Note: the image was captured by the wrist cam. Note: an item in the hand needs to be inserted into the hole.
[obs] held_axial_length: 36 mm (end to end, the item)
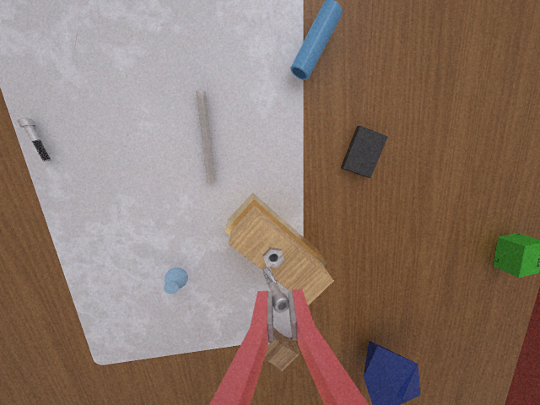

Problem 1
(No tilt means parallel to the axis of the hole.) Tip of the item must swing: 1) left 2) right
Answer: 2
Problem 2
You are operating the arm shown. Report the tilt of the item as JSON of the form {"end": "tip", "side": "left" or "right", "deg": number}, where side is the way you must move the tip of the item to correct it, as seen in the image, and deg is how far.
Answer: {"end": "tip", "side": "right", "deg": 8}
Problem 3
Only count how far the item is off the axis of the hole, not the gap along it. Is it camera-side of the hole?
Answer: Yes.
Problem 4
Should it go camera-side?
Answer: No.
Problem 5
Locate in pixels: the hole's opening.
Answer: [273, 258]
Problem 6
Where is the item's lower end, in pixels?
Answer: [266, 270]
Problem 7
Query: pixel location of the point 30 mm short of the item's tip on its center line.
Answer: [279, 299]
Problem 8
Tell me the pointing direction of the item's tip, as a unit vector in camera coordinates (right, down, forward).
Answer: [-0.26, -0.23, 0.94]
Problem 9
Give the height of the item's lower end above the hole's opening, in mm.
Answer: 20 mm
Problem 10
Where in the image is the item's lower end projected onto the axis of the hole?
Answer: [277, 272]
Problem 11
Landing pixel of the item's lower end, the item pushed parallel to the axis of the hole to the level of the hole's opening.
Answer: [264, 256]
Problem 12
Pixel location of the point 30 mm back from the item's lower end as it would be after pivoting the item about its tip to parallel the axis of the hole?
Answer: [272, 300]
